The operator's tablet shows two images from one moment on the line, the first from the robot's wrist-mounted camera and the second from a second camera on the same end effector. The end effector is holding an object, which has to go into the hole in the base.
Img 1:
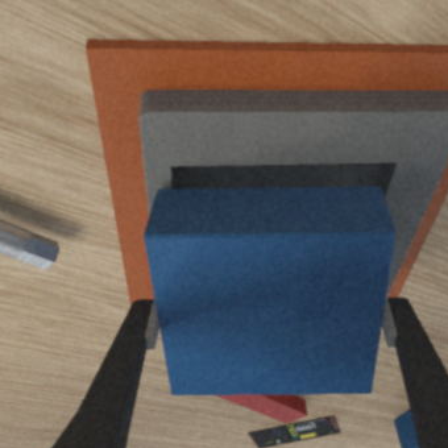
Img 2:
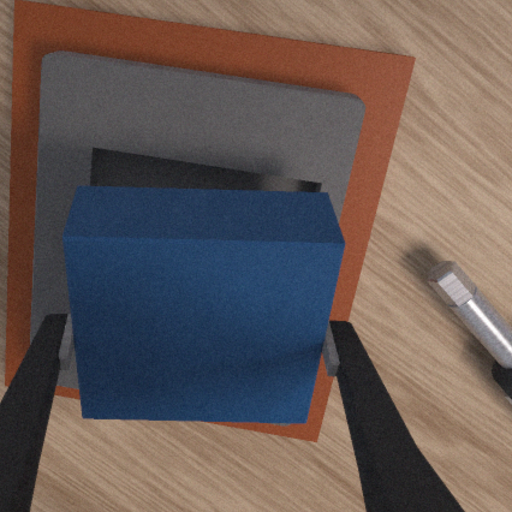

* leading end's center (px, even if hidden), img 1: (269, 271)
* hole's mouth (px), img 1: (275, 237)
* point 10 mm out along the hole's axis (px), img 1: (279, 264)
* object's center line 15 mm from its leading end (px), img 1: (270, 307)
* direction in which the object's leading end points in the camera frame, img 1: [0.00, -0.56, 0.83]
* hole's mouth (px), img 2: (190, 269)
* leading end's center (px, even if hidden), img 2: (198, 283)
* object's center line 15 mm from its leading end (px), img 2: (198, 323)
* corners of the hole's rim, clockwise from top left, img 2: (92, 147), (322, 183), (279, 378), (77, 343)
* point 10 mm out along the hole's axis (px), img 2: (186, 284)
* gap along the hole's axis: 11 mm
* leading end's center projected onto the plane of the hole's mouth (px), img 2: (202, 265)
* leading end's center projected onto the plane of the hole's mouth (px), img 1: (265, 241)

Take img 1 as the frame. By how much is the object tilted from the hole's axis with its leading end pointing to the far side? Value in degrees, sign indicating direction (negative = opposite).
14

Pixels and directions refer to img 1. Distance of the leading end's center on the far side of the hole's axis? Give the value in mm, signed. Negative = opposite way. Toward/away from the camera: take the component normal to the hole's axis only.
1

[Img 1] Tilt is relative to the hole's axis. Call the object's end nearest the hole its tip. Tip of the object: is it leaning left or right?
Right.

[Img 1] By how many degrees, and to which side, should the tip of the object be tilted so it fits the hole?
5° to the left

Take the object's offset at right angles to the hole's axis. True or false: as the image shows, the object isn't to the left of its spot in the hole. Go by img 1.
False

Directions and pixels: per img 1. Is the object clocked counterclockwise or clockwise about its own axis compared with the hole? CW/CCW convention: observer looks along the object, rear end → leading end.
counterclockwise

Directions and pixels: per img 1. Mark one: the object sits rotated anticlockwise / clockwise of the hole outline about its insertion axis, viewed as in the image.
anticlockwise

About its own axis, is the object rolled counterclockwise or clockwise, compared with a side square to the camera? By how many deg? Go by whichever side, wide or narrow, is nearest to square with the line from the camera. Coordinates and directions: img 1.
0°
